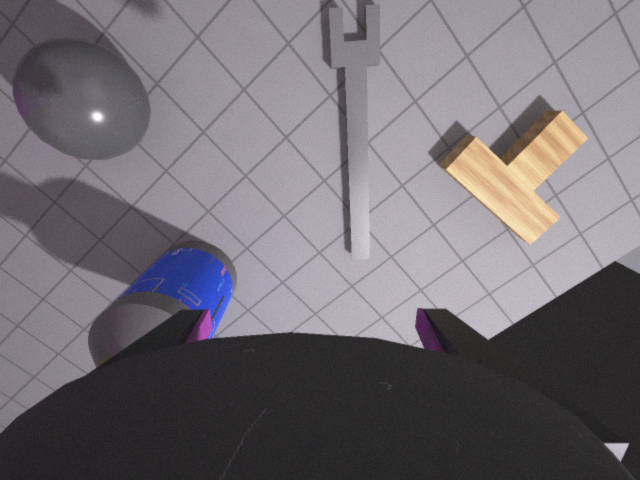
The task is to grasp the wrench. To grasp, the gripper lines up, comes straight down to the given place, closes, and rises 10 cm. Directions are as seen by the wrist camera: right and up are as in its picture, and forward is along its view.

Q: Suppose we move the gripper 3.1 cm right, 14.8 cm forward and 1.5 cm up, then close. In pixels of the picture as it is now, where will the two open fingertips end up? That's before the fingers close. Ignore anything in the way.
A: (318, 250) and (400, 250)

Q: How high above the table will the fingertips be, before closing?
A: 1.7 cm

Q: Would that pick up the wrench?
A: No

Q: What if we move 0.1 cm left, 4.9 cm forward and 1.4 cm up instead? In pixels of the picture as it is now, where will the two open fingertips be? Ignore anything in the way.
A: (245, 260) and (382, 259)

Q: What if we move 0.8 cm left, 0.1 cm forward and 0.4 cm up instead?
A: (184, 302) and (386, 301)

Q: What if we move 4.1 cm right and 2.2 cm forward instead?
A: (344, 303) and (511, 303)

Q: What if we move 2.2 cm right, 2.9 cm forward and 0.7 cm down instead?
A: (293, 317) and (452, 317)

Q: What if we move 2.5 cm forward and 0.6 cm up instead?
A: (233, 285) and (396, 284)

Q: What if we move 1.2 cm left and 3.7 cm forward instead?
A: (211, 296) and (359, 296)

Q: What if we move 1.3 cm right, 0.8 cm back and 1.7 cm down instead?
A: (250, 385) and (471, 384)

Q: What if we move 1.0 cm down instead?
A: (211, 353) and (415, 352)
